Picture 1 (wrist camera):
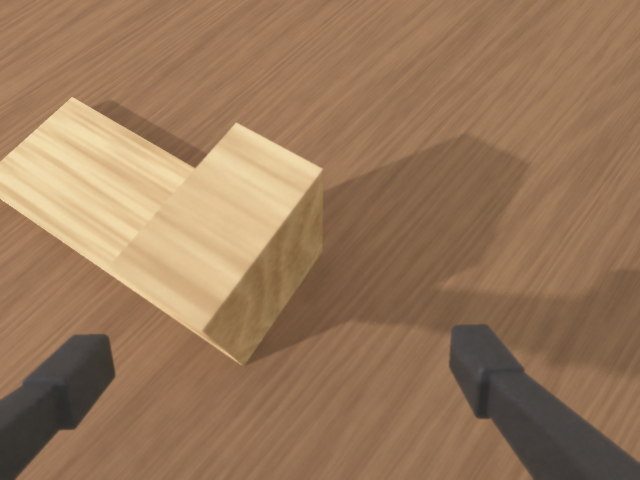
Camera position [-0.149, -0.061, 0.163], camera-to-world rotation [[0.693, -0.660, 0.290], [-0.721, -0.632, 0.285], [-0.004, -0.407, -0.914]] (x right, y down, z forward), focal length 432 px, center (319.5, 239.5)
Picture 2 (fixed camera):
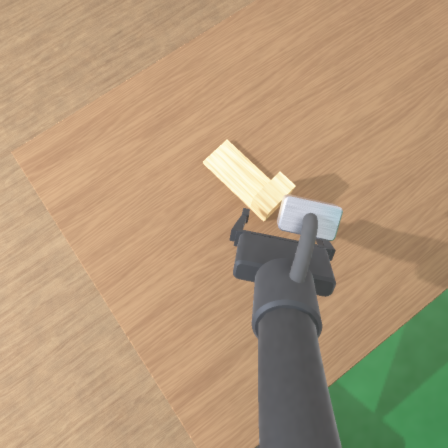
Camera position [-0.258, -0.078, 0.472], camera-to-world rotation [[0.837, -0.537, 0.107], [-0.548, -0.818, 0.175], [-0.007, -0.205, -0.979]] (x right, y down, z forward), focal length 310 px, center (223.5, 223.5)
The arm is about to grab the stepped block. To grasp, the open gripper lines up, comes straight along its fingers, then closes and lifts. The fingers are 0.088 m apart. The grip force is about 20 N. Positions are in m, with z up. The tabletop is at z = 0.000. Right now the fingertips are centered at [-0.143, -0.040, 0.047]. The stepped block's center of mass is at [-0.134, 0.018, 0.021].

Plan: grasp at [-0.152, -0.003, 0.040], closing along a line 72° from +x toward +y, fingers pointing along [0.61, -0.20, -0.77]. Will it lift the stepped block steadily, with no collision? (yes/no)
no
